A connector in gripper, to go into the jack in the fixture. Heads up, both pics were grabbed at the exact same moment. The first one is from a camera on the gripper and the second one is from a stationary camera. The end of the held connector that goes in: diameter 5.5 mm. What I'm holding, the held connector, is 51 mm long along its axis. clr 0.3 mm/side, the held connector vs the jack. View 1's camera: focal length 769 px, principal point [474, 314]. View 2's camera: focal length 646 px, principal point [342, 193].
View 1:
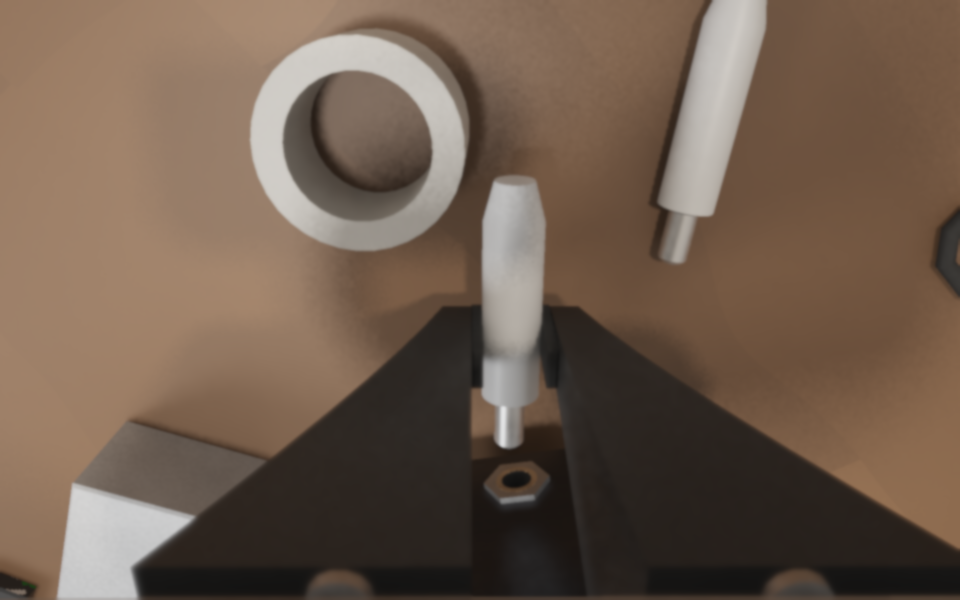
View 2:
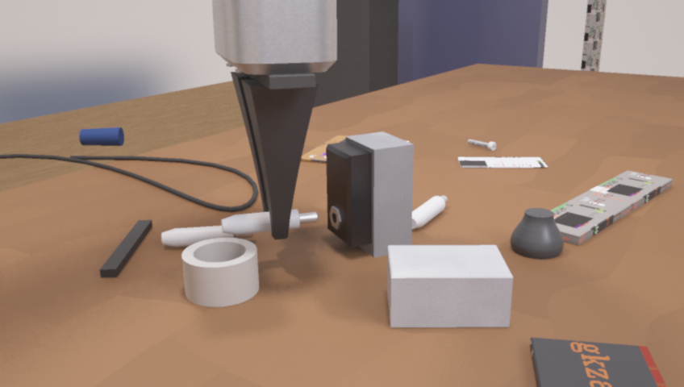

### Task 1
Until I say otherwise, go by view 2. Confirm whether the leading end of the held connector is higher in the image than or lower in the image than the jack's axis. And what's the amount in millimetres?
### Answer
higher, 2.2 mm
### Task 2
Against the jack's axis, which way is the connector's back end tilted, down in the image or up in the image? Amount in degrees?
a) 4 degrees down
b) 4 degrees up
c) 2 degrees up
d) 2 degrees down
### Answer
b
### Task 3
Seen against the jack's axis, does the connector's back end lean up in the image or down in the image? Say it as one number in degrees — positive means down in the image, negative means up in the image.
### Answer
-4
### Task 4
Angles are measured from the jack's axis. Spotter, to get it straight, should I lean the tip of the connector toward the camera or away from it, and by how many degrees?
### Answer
Away from the camera, 8°
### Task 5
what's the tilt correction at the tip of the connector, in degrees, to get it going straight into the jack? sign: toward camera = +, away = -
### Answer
-8°
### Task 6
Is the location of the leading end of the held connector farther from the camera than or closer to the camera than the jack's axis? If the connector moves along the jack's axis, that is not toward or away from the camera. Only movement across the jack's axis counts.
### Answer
closer
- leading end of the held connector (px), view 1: [508, 442]
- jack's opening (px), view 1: [516, 479]
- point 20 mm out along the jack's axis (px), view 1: [501, 392]
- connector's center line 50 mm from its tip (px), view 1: [514, 187]
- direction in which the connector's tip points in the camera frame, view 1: [0.00, 0.91, 0.41]
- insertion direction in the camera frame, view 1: [0.16, 0.91, 0.38]
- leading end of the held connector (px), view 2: [317, 217]
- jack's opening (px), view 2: [334, 218]
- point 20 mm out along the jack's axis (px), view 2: [300, 224]
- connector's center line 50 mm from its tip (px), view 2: [224, 226]
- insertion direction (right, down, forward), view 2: [0.90, -0.15, 0.41]
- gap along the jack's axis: 10.2 mm
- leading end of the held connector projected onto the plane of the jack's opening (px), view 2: [334, 213]
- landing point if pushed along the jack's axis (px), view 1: [516, 486]
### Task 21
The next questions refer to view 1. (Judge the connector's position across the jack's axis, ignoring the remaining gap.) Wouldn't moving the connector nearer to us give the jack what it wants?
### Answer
No
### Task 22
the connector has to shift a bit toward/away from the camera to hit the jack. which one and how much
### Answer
away, 2.4 mm
